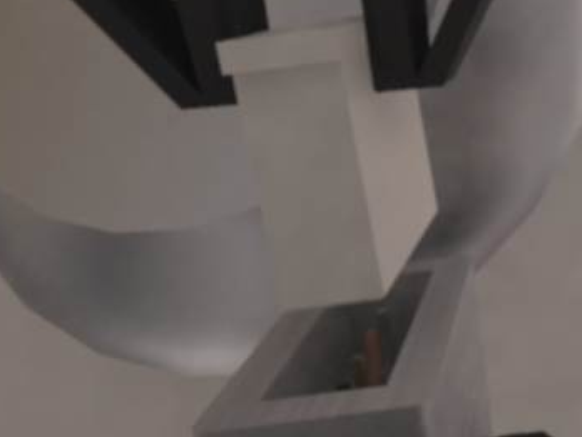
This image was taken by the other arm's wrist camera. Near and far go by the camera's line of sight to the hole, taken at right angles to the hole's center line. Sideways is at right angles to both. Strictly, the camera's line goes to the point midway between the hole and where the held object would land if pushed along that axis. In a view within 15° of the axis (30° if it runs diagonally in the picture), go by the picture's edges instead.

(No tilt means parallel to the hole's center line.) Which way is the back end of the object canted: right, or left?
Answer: It's canted left.

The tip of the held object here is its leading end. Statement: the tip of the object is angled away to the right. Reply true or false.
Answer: true

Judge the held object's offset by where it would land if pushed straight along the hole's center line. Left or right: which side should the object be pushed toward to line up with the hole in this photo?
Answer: left

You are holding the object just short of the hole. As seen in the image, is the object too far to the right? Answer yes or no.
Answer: Yes

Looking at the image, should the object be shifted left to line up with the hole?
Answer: Yes

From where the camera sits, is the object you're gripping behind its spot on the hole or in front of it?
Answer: Behind
